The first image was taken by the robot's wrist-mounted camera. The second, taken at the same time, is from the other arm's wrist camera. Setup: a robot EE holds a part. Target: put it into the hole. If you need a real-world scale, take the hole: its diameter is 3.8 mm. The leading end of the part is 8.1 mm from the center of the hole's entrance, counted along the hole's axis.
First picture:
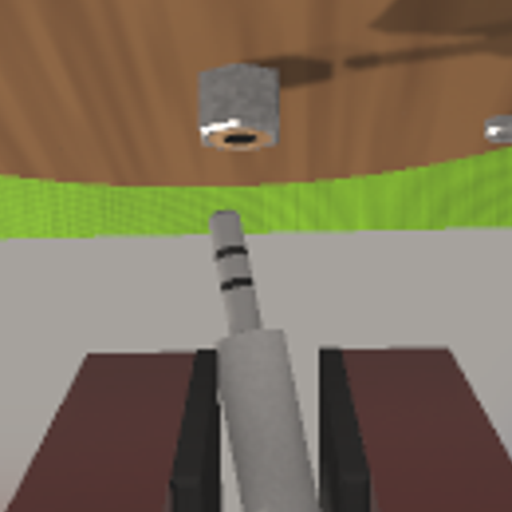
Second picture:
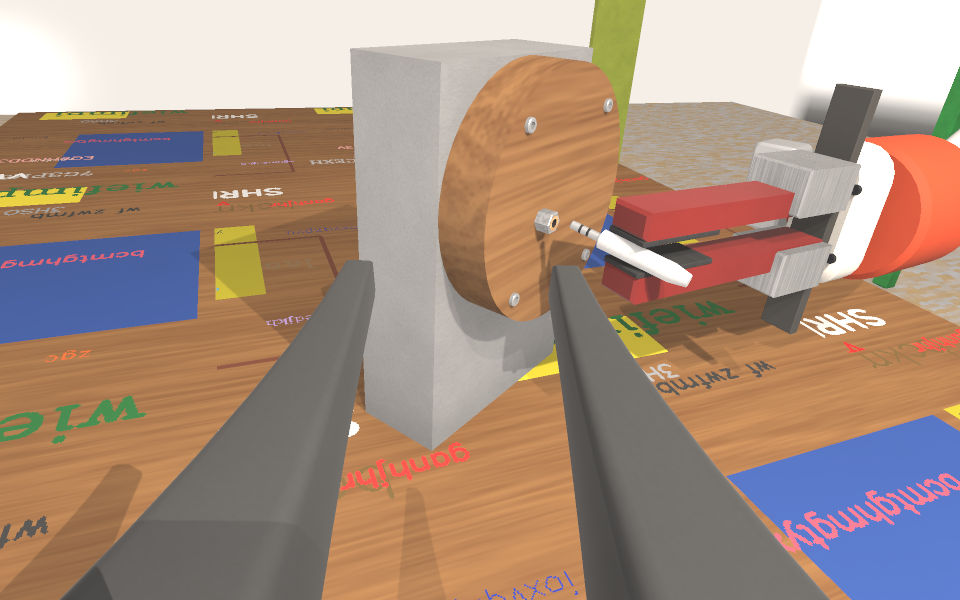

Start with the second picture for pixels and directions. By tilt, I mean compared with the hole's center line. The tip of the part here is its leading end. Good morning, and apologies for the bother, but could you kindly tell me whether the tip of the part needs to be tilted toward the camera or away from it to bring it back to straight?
Away

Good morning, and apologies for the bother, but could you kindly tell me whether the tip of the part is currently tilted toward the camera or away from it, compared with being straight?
Toward

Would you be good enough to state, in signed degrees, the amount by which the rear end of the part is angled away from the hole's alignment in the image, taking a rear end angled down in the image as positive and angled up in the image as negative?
+9°

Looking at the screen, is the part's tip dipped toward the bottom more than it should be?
No
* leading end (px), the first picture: [222, 213]
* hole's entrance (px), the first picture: [240, 138]
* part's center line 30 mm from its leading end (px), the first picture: [277, 490]
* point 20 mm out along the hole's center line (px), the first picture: [242, 321]
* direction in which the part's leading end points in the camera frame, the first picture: [-0.20, -0.96, 0.21]
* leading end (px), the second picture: [571, 224]
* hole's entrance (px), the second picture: [554, 223]
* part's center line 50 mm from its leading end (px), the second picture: [686, 280]
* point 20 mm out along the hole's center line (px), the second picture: [598, 236]
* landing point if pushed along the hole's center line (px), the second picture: [554, 219]
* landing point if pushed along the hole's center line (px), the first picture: [222, 140]

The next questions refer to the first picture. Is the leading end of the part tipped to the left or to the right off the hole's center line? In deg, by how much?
left, 10°
